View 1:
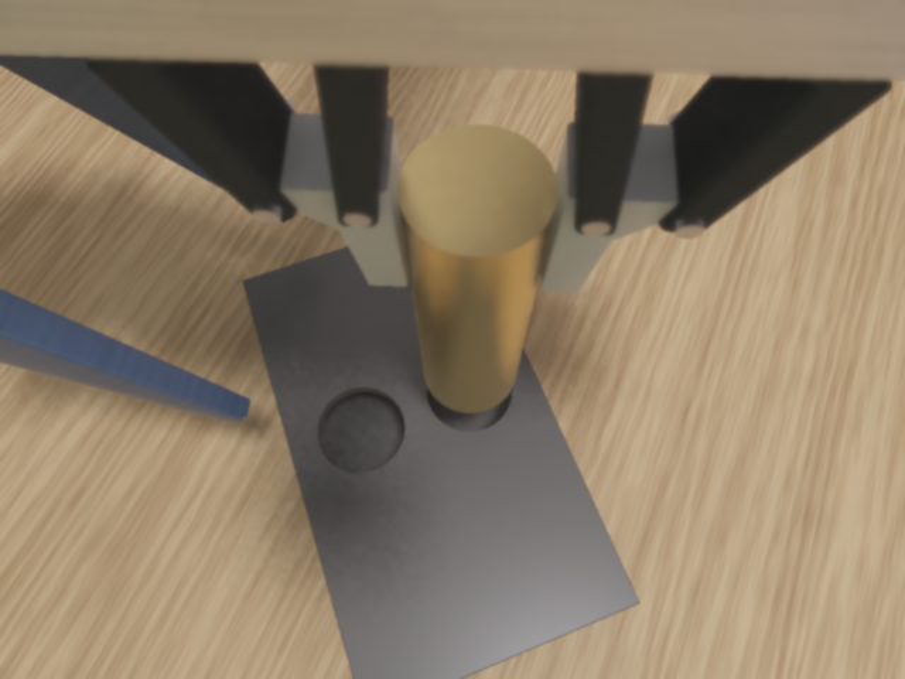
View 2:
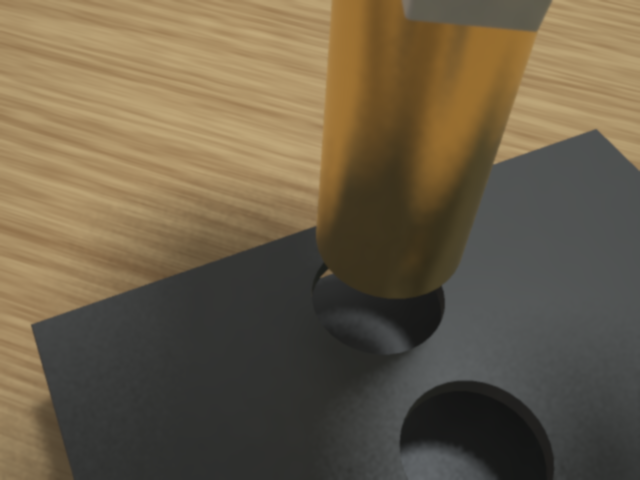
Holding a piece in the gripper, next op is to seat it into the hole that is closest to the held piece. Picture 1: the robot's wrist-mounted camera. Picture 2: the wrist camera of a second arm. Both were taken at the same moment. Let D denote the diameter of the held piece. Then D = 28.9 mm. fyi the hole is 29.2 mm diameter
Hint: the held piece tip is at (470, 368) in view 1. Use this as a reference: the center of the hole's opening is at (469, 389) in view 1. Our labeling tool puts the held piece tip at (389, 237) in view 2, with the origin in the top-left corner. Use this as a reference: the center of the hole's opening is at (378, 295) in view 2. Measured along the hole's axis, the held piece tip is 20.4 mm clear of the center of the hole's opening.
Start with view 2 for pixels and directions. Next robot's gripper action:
It's lined up and straight, so slide it straight in.
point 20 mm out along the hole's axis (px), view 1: (470, 369)
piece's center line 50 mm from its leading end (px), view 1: (473, 294)
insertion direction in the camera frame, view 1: [0.01, 0.40, 0.92]
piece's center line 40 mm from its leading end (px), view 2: (421, 73)
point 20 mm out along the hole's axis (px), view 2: (389, 238)
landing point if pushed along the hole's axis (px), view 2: (378, 295)
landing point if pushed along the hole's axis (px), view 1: (469, 389)

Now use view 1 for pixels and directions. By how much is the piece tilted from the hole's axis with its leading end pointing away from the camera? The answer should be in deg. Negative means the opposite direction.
0
